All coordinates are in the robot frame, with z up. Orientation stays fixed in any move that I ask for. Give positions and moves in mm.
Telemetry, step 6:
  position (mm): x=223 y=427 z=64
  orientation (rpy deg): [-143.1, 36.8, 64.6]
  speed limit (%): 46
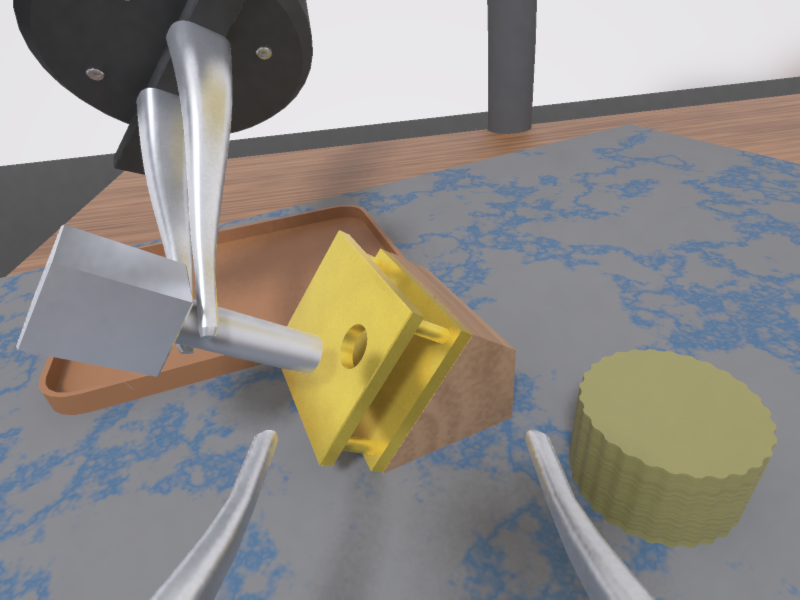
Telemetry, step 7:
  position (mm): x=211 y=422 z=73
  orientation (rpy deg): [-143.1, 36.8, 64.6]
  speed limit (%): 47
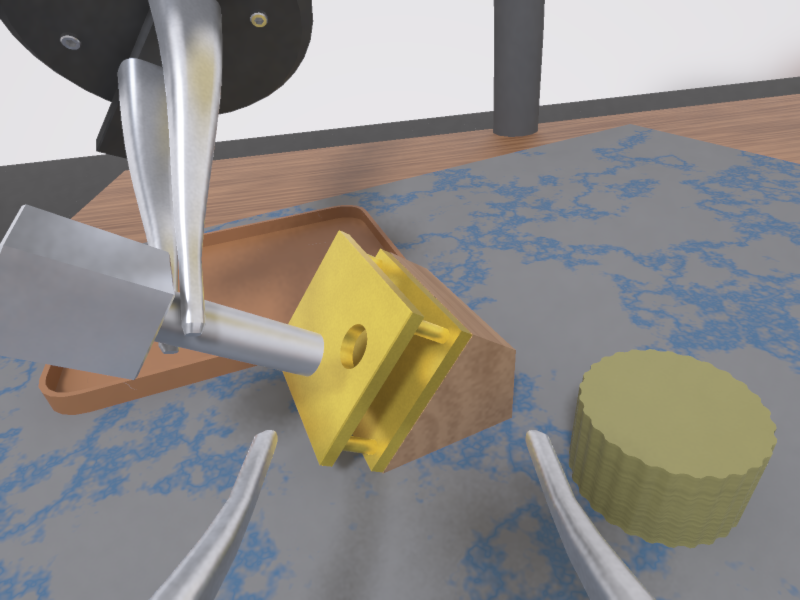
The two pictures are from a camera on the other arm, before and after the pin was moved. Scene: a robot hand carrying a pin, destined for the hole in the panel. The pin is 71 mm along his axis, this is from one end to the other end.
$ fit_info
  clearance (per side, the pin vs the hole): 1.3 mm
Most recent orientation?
[-143.1, 36.8, 64.6]
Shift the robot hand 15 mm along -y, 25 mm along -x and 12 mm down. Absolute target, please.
x=186 y=407 z=61
